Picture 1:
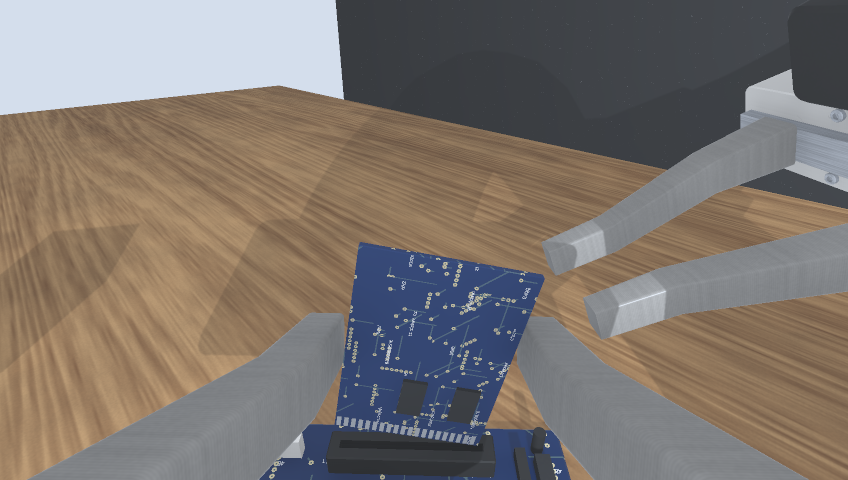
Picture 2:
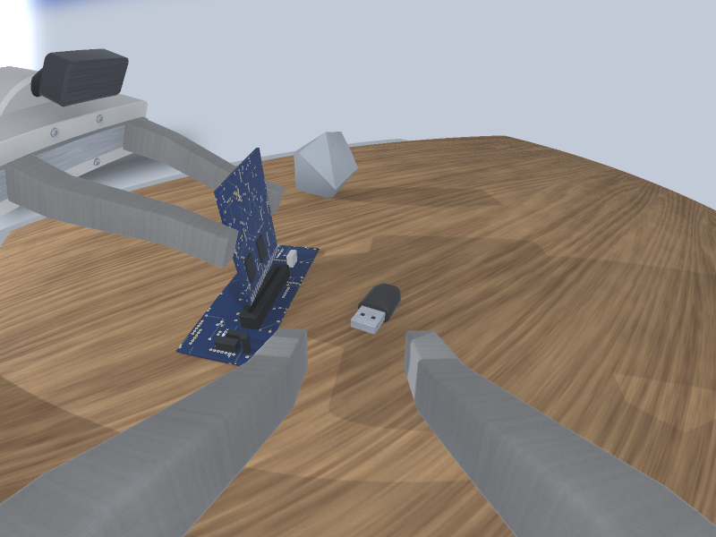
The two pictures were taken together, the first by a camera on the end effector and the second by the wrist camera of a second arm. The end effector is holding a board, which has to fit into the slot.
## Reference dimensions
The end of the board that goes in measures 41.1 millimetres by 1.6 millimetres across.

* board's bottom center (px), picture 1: (407, 433)
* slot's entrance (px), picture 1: (411, 445)
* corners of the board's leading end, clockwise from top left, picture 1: (336, 420), (476, 441), (476, 446), (335, 425)
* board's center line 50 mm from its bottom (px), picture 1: (444, 293)
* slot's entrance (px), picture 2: (265, 287)
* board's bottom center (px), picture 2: (264, 276)
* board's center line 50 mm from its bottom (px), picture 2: (242, 186)
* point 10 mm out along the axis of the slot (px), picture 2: (263, 270)
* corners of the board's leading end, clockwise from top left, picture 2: (275, 250), (278, 250), (251, 305), (248, 305)
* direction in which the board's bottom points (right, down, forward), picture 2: [0.03, 0.76, 0.65]
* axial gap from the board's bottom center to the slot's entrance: 6.1 mm
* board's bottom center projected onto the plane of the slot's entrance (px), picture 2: (265, 286)
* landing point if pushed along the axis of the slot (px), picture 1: (407, 447)

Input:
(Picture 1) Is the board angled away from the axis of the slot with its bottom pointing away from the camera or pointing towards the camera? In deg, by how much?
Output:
away, 2°

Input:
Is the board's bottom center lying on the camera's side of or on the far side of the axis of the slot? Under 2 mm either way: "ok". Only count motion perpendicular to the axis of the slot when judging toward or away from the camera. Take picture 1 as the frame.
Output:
ok

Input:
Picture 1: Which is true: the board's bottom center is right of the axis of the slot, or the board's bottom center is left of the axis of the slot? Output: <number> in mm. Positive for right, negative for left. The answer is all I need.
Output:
-1.2

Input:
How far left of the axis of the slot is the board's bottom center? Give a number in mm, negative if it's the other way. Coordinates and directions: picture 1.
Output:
1.2
